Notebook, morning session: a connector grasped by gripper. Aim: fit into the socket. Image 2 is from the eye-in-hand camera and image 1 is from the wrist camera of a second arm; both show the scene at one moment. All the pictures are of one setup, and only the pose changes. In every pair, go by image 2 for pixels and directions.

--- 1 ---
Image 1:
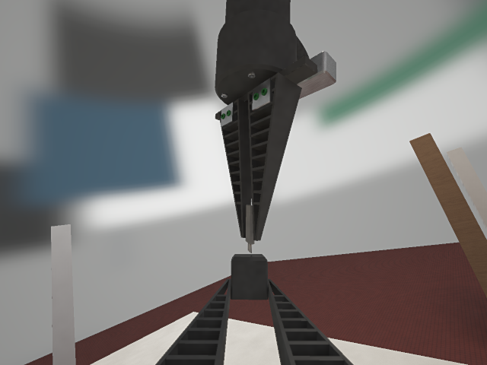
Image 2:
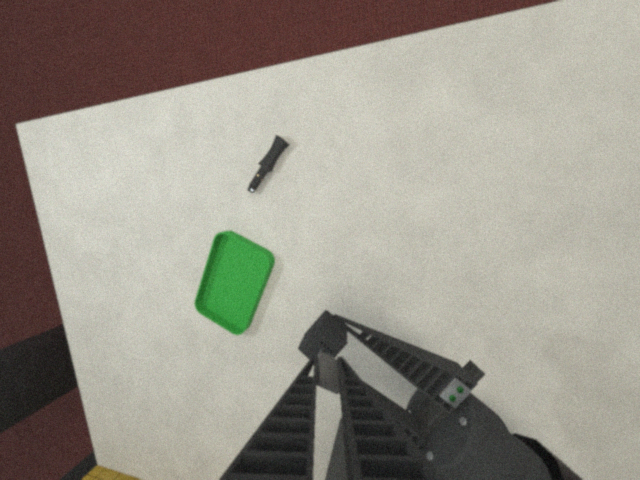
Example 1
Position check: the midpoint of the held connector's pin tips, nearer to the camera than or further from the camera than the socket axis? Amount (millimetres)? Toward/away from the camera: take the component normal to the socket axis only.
1.8 mm further
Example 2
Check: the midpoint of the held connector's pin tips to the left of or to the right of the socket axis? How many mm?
0.7 mm right
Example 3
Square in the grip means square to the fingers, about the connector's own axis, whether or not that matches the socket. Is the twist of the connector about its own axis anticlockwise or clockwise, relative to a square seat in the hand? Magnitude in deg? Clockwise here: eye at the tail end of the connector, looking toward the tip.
24 degrees clockwise

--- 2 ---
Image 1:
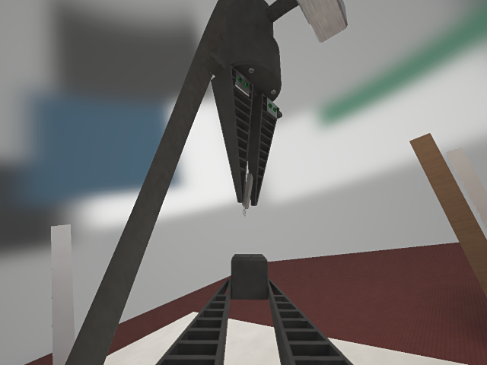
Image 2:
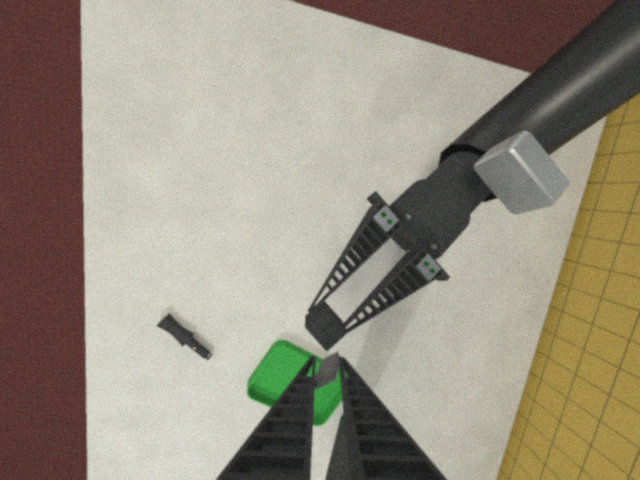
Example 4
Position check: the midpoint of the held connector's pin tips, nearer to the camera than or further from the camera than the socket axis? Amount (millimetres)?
7.0 mm further
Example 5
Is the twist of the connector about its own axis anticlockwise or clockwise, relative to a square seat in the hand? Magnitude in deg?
32 degrees anticlockwise

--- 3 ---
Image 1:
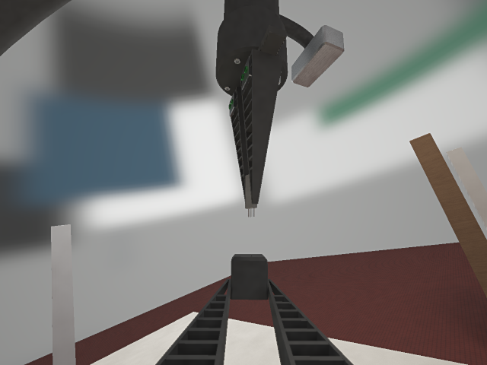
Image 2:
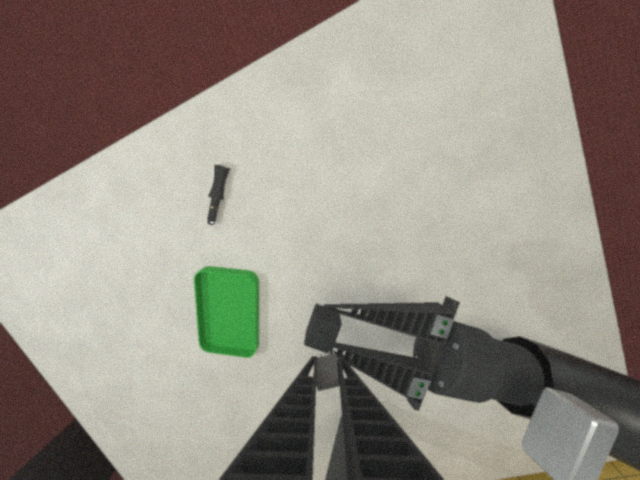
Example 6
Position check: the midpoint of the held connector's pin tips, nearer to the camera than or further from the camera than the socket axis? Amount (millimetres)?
0.1 mm further
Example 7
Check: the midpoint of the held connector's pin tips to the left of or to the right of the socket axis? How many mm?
0.0 mm
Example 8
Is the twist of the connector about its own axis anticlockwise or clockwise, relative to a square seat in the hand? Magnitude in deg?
15 degrees anticlockwise

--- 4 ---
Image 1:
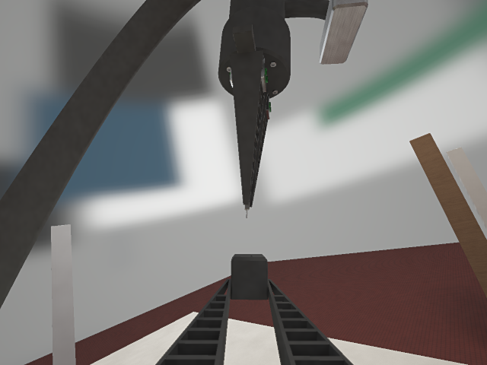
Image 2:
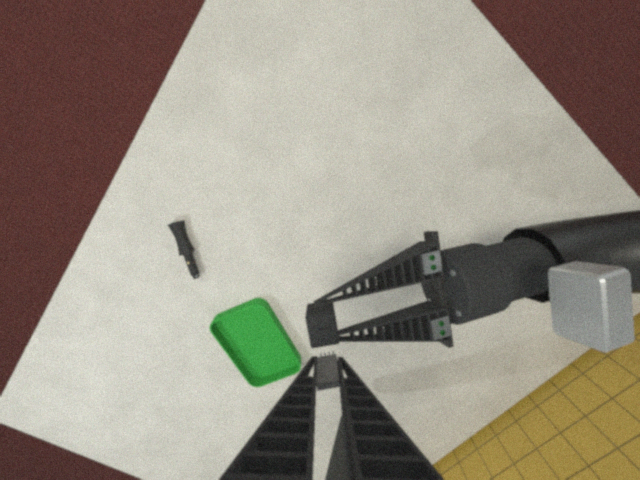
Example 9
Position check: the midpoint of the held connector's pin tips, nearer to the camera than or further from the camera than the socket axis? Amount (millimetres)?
3.5 mm further
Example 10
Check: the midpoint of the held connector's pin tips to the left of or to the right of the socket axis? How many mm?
0.5 mm right
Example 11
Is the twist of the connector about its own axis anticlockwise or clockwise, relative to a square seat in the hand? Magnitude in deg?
12 degrees anticlockwise

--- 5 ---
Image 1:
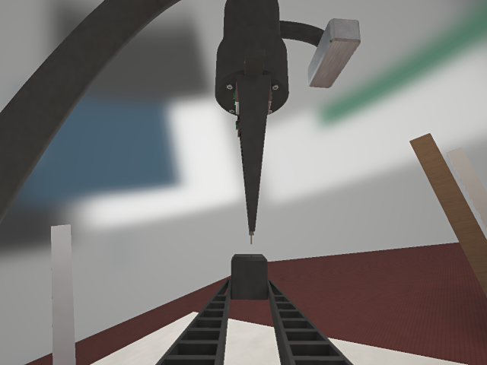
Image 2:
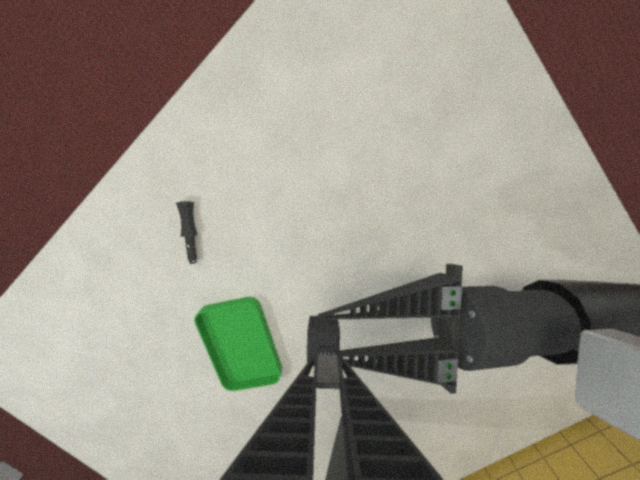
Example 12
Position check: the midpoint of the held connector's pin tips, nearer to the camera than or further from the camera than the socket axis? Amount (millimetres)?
0.0 mm
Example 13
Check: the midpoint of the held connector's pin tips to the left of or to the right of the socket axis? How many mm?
0.0 mm
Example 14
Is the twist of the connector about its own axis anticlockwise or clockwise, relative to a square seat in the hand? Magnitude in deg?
0 degrees
